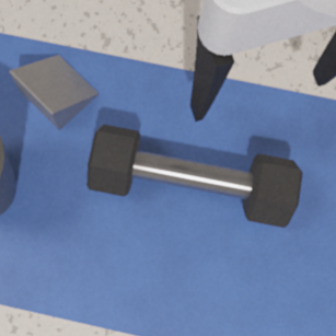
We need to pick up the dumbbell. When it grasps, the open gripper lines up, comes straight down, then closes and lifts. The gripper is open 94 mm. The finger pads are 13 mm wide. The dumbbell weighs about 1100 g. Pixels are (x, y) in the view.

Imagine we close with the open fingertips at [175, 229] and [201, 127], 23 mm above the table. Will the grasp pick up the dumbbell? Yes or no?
Yes
